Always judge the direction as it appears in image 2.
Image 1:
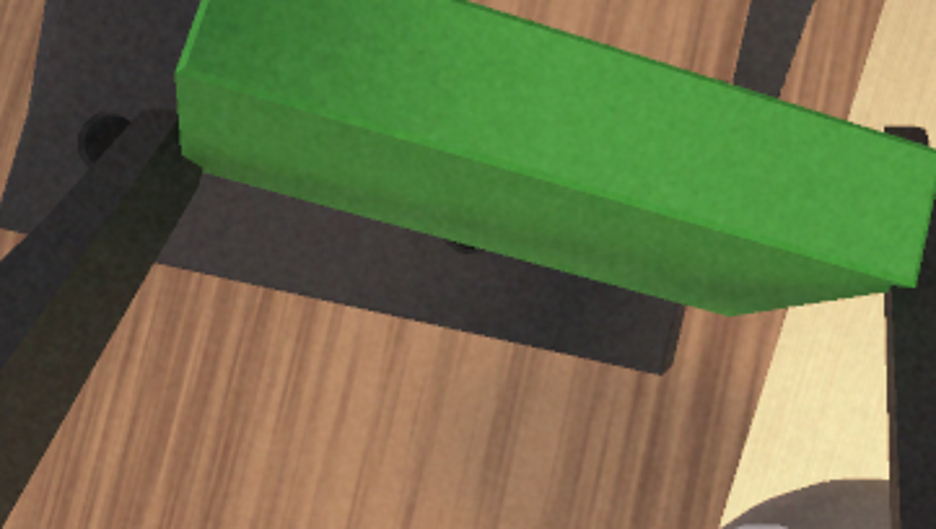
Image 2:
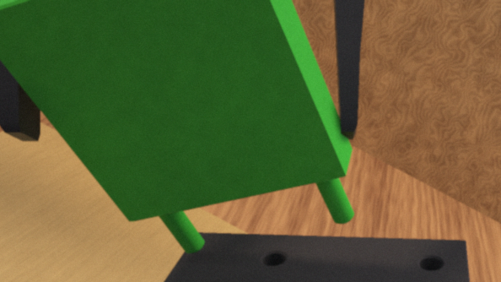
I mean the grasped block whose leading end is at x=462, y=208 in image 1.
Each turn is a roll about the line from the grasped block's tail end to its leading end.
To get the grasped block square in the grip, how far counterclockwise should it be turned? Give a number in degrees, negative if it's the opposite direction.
12
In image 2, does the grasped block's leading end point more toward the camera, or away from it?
away
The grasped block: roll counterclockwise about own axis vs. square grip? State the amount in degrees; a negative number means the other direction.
-12
